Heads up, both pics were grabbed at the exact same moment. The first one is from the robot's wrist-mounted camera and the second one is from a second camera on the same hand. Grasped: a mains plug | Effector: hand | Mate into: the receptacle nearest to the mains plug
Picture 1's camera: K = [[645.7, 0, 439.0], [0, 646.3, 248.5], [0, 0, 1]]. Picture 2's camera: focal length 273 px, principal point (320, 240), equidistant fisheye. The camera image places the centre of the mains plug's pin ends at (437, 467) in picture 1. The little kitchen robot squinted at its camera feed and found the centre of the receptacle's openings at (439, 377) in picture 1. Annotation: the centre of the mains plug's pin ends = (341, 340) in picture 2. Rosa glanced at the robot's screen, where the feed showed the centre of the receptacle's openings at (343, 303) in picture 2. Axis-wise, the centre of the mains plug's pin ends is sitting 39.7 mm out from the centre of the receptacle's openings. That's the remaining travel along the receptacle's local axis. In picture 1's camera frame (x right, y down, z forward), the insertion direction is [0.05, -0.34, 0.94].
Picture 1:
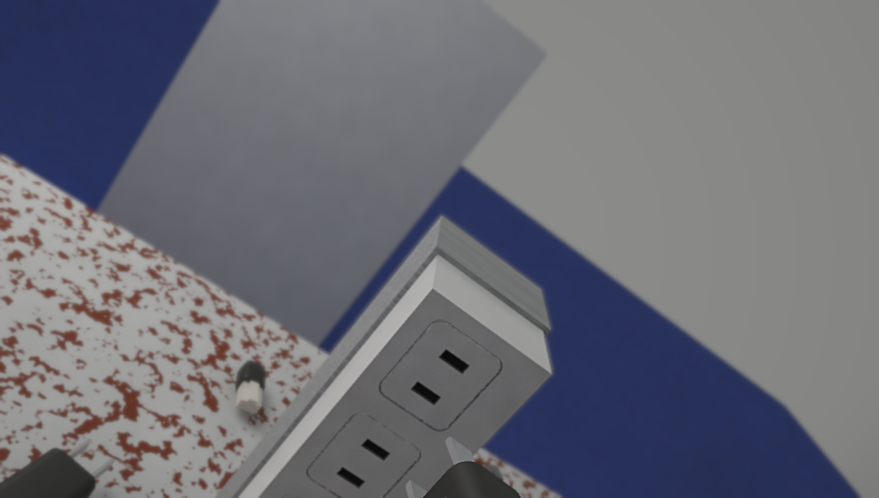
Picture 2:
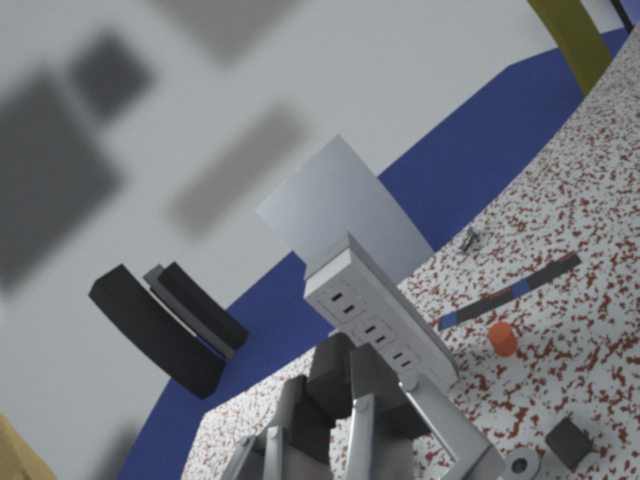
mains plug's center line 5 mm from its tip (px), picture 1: (442, 481)
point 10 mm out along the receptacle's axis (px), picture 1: (437, 398)
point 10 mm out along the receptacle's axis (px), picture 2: (343, 311)
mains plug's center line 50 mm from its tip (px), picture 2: (338, 396)
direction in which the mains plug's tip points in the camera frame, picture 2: [0.09, -0.09, 0.99]
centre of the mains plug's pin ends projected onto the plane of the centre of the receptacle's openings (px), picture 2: (340, 300)
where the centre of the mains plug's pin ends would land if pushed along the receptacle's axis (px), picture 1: (445, 370)

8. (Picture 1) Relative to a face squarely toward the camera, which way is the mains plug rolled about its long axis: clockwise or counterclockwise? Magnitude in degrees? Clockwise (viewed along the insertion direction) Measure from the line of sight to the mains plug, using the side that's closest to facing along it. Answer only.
counterclockwise, 31°

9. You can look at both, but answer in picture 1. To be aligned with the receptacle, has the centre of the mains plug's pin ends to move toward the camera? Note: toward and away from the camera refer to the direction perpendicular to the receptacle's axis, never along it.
no

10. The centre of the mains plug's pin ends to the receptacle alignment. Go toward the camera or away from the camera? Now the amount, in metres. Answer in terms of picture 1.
away, 0.0023 m

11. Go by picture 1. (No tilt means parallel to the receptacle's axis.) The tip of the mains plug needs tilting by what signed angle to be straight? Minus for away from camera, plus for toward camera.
+6°

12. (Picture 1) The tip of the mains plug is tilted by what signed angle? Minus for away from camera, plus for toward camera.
-6°

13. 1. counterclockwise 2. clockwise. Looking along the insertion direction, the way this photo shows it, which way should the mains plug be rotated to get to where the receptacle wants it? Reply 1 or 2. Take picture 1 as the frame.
1

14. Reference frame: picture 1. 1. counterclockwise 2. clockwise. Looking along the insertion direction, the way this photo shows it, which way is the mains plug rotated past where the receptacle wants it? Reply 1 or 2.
2

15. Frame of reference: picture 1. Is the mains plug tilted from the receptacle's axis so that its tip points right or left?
left
